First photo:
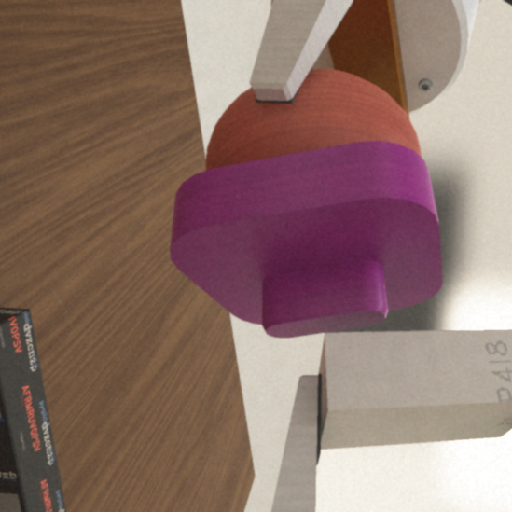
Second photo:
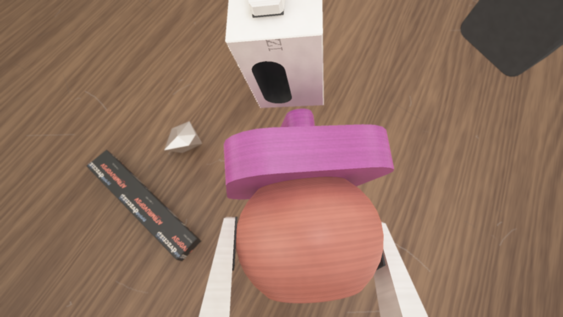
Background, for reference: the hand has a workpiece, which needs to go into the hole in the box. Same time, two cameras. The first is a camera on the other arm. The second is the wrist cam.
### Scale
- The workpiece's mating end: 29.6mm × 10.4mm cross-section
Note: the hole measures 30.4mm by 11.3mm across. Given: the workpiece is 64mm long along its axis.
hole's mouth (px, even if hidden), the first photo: (398, 364)
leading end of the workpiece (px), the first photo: (325, 325)
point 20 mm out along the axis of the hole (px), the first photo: (388, 293)
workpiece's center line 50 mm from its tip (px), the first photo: (315, 155)
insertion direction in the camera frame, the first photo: [0.10, 0.83, -0.56]
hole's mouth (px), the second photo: (273, 85)
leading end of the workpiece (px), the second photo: (293, 123)
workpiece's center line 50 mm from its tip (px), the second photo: (308, 249)
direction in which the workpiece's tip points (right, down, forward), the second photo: [-0.10, -0.96, 0.24]
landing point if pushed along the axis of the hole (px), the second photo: (294, 105)
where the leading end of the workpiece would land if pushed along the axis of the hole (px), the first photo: (326, 357)
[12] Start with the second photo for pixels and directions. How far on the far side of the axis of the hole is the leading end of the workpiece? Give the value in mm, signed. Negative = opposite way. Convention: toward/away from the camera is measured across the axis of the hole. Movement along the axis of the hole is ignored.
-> +16.4
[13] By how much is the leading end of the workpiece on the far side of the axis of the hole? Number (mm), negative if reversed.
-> +16.4
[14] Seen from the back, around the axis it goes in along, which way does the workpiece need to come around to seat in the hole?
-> Counterclockwise
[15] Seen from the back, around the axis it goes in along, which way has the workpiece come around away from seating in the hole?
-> Clockwise
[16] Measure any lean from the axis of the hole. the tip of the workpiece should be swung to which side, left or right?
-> right
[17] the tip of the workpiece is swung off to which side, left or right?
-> left
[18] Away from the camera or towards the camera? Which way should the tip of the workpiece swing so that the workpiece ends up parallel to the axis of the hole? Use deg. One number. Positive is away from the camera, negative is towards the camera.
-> 0
